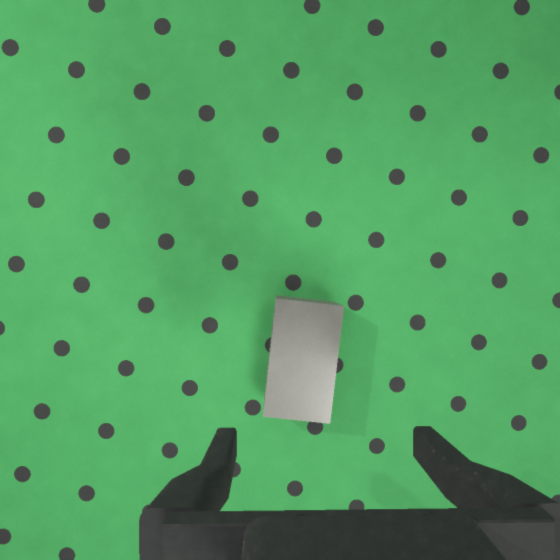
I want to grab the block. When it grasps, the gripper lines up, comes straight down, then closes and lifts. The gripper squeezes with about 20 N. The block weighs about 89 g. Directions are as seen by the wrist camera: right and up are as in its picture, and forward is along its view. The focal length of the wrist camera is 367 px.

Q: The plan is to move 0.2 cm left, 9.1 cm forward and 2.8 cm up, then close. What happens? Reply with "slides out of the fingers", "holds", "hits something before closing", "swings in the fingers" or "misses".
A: holds
